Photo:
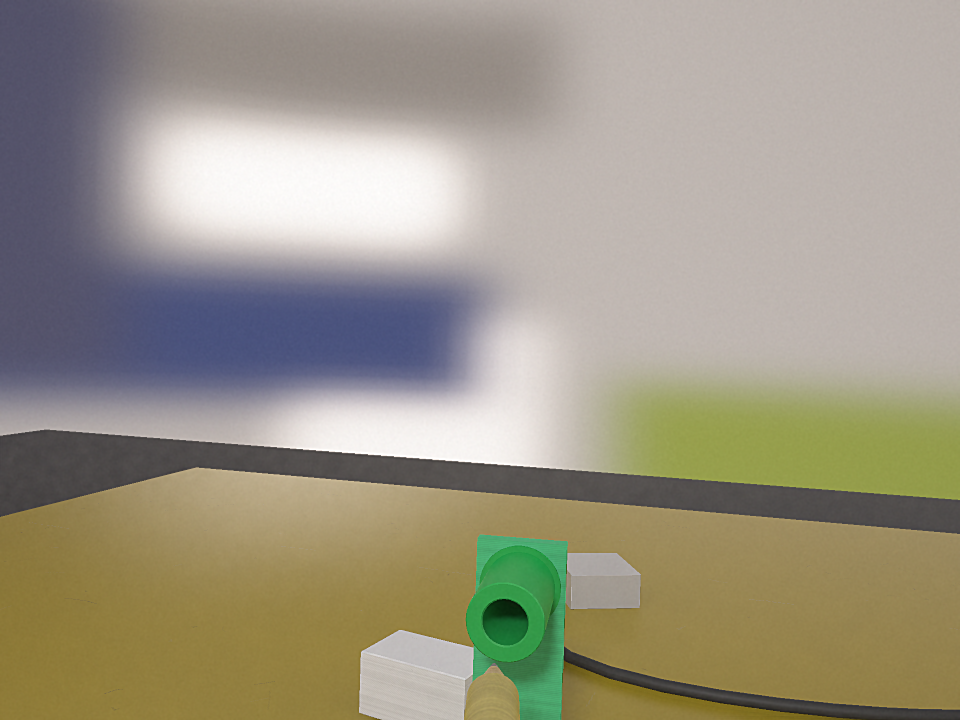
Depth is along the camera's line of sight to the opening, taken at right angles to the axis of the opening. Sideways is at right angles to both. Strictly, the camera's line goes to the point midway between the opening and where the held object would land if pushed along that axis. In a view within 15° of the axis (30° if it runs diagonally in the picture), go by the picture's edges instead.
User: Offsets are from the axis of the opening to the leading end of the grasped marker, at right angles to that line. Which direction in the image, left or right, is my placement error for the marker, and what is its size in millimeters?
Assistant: Right, 2 mm
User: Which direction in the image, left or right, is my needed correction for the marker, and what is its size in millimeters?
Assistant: Left, 2 mm
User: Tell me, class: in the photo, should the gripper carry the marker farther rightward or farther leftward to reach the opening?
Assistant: It should carry it farther leftward.
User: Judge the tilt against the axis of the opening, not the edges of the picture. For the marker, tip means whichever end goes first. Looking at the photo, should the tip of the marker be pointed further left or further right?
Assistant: It should be pointed further right.
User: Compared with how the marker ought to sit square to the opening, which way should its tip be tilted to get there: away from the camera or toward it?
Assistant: Toward it
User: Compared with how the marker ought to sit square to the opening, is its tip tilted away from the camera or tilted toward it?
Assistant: Away from the camera
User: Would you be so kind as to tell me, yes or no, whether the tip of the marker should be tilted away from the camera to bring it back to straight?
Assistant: No
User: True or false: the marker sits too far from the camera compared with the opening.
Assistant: True
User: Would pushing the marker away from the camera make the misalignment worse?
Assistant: Yes
